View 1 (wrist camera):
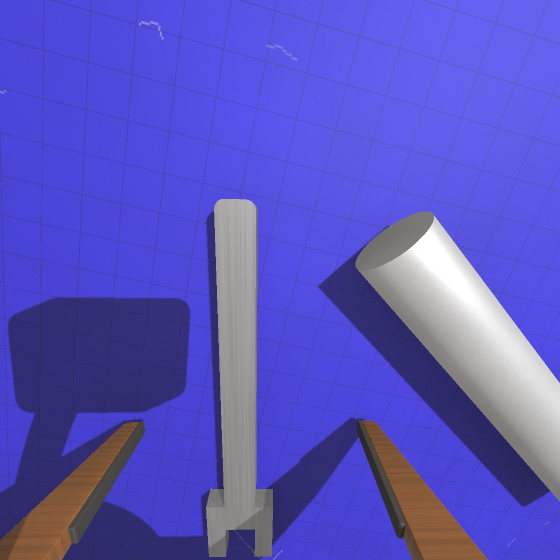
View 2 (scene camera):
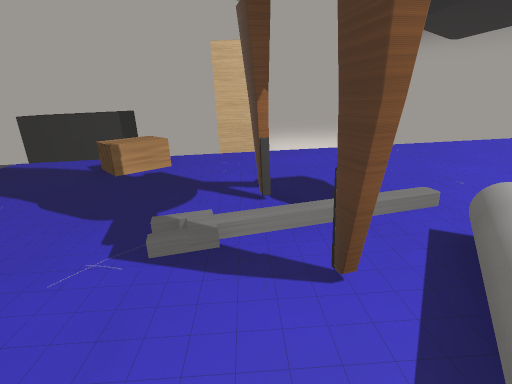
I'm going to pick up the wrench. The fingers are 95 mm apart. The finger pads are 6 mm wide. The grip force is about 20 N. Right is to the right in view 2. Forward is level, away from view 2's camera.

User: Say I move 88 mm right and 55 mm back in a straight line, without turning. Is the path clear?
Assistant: No.
